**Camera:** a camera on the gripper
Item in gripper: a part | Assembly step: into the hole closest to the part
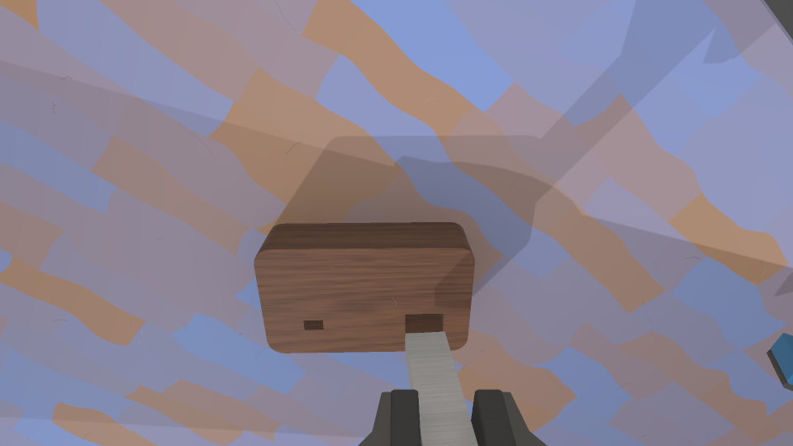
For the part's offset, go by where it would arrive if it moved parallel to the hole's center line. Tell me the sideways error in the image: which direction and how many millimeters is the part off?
Left, 0.7 mm

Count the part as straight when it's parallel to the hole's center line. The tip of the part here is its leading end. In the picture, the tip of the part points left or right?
left

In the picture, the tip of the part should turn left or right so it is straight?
right

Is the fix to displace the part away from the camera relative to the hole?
No
